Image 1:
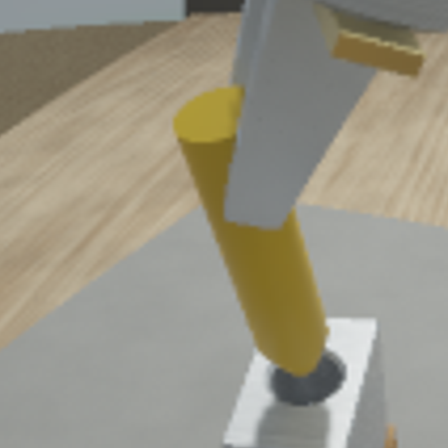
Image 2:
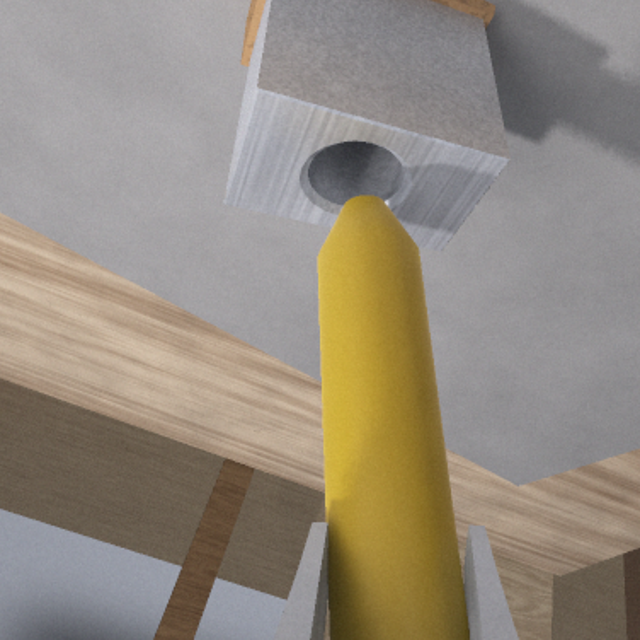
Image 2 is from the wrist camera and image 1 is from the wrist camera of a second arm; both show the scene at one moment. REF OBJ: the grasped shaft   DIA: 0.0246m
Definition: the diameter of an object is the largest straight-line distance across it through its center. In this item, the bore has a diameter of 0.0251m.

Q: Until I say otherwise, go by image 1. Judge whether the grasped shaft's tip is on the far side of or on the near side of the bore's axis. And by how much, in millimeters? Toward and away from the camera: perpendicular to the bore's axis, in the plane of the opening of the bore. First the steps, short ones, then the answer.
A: Image 1: tip at (301, 363), bore at (305, 375)
Image 2: tip at (364, 207), bore at (356, 181)
Let g be the gap along the axis, d the offset away from image 1's camera, and s the offset to the right in image 1
s ≈ -0.5 mm
In image 1 it looks 4.2 mm out along the axis: 0.69 g + 0.72 d = 4.2
In image 2 it looks 2.2 mm across the axis (right is positive): -1.0 d - 0.03 s = 2.2
Solving: g = 8.4 mm, d = -2.2 mm
=> Near side, 2.2 mm
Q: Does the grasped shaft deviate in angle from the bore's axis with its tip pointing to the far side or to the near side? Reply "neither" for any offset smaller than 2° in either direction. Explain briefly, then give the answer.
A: If it were straight, the grasped shaft would be seen about 44° from end-on
It's seen about 41° from end-on
Its tail end leans 44 - 41 = 3° to the near side, so its tip points to the far side
=> Far side
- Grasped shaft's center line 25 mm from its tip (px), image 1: (285, 315)
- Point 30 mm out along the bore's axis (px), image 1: (294, 313)
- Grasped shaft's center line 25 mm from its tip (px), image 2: (372, 296)
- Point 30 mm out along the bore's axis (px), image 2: (354, 277)
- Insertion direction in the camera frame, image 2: [-0.04, -0.78, 0.62]
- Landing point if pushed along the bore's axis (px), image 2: (364, 183)
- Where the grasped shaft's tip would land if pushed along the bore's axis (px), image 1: (304, 379)
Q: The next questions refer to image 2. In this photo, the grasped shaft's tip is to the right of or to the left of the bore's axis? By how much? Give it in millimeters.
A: Right, 2.2 mm
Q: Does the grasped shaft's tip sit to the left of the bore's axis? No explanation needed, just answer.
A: No
